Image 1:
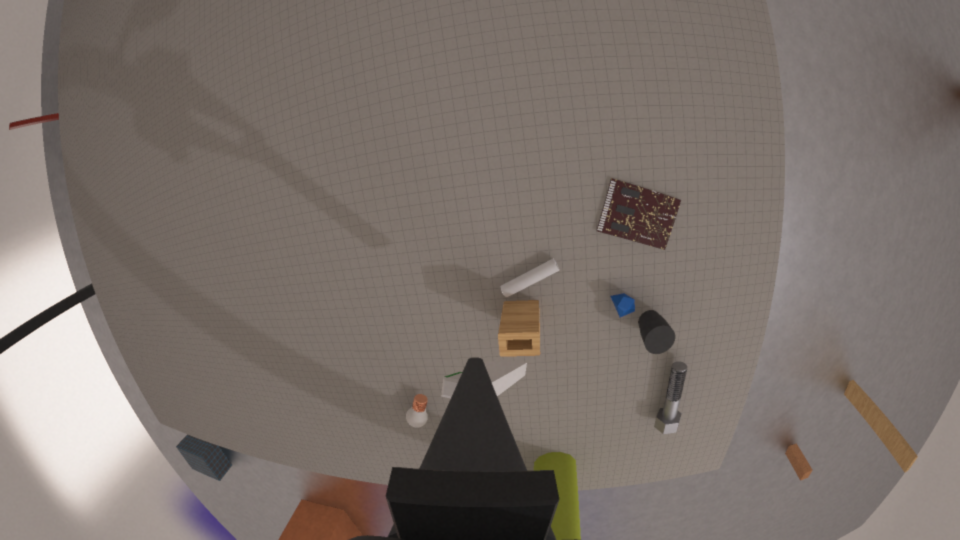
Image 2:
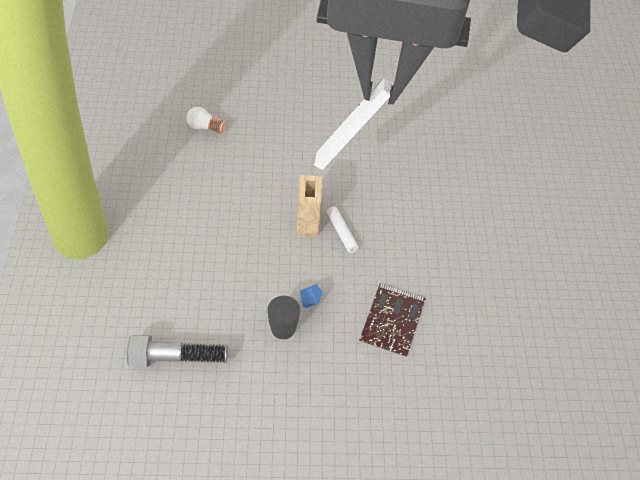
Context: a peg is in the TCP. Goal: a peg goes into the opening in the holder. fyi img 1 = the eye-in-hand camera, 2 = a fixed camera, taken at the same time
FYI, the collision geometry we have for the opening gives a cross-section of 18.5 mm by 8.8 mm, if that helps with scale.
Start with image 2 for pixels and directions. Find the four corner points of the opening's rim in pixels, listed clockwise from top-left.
[305, 180], [315, 180], [314, 197], [304, 196]

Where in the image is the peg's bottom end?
[318, 161]

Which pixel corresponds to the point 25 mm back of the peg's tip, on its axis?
[335, 143]

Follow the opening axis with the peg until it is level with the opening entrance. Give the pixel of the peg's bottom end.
[316, 187]

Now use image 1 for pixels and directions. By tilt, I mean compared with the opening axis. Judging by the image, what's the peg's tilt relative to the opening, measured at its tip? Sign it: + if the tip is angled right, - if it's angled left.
10.2°

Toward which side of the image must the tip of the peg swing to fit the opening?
Left

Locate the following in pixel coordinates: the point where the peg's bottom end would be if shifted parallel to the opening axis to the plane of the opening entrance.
[515, 338]

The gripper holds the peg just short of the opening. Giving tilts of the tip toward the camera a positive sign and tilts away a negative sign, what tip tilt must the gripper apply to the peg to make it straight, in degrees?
+29.8°

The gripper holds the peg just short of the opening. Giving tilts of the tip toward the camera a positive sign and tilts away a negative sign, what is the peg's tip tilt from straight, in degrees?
-29.8°

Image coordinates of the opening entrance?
[519, 344]

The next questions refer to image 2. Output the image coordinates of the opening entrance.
[310, 188]

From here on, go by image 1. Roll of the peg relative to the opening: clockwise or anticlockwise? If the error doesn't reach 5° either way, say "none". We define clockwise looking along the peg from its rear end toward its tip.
clockwise

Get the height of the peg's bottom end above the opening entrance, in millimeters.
34.5

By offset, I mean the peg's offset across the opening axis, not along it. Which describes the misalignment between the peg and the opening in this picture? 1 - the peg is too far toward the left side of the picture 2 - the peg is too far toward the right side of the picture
1

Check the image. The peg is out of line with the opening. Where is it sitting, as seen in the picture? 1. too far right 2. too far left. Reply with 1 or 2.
2

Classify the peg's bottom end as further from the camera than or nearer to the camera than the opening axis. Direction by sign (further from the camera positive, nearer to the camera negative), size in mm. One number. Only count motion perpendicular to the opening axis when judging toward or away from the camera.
-5.4

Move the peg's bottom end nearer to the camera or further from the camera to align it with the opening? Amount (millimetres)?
5.4 mm further

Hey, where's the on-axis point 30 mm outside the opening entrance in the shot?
[517, 369]

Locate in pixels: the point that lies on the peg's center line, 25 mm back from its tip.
[504, 371]

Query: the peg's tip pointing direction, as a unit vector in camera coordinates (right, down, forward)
[0.28, 0.16, 0.95]

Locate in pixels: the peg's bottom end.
[512, 366]

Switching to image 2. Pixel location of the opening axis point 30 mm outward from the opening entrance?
[311, 166]

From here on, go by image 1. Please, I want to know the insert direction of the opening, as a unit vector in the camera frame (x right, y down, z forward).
[0.14, -0.36, 0.92]
